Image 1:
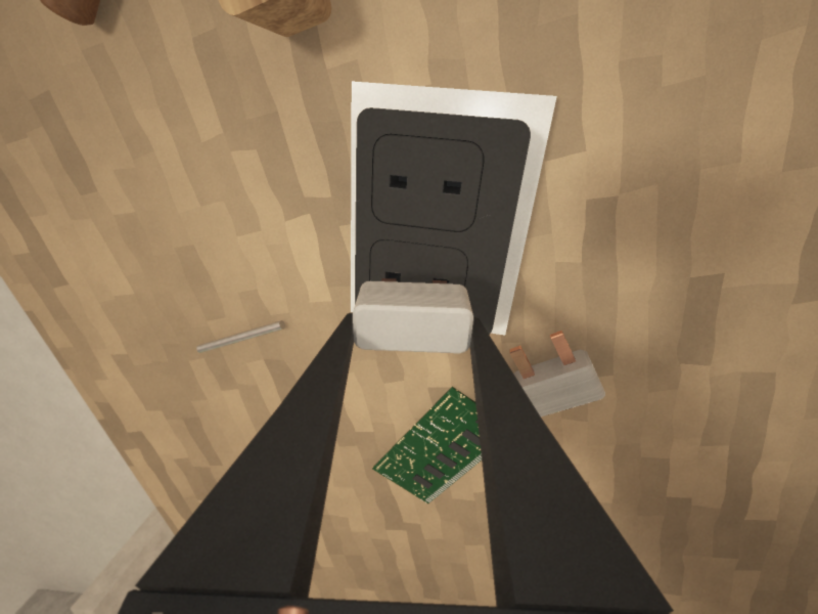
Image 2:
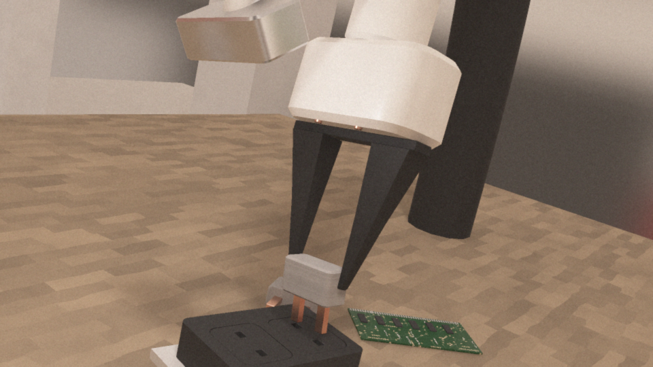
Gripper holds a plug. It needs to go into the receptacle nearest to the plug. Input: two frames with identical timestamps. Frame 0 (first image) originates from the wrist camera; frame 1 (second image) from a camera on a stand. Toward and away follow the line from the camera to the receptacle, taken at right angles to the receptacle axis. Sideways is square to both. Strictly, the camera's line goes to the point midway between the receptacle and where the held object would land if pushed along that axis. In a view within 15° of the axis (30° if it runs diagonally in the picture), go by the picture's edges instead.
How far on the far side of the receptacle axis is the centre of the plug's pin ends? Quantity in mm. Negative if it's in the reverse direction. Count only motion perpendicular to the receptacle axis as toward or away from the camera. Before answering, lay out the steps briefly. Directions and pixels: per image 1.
Image 1: leading end at [414, 283], receptacle at [416, 281]
Image 2: leading end at [308, 326], receptacle at [307, 333]
Let g be the gap along the axis, d the offset away from image 1's camera, and s the offset to the right in image 1
s ≈ -0.5 mm
In image 1 it looks 1.3 mm out along the axis: 0.4 g + 0.91 d = 1.3
In image 2 it looks 4.1 mm out along the axis: 0.9 g + 0.2 d + 0.38 s = 4.1
Solving: g = 4.9 mm, d = -0.7 mm
Final answer: -0.7
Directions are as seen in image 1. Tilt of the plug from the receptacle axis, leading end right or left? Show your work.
Leading end at [414, 283]
30 mm back along its center line: [412, 316]
If it were straight, that would be at [400, 313]
The difference has a component of 12.2 px right
At about 2.69 px/mm, that's 12.2 / 2.69 = 4.5 mm
Its tail end leans asin(4.5 / 30) = 9° that way, so its leading end points left
Final answer: left
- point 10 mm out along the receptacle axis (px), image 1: [412, 289]
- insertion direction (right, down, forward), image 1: [0.18, -0.43, 0.88]
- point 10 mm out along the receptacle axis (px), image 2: [310, 318]
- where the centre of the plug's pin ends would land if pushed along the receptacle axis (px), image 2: [306, 334]
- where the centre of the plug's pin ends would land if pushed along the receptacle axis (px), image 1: [415, 279]
